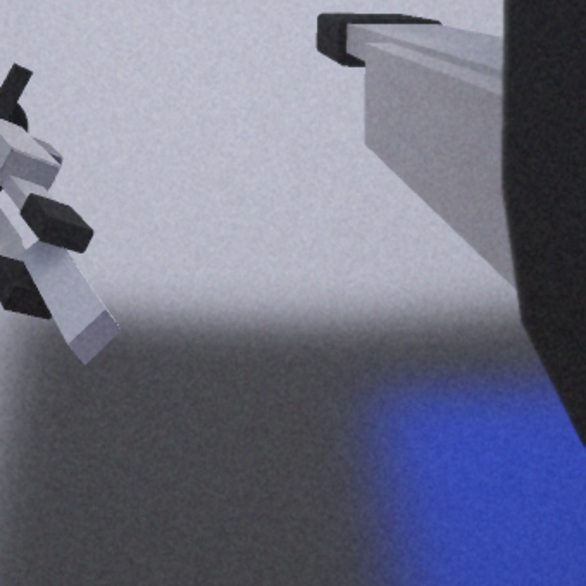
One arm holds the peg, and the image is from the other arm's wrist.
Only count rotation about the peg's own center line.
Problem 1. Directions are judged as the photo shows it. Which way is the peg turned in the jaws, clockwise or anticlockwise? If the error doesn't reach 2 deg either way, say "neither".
clockwise

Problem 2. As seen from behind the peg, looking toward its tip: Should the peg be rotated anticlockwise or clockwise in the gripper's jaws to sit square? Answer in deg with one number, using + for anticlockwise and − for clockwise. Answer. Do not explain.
-27.7

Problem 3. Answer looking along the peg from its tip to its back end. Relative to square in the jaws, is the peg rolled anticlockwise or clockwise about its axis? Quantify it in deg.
clockwise, 27.7 deg
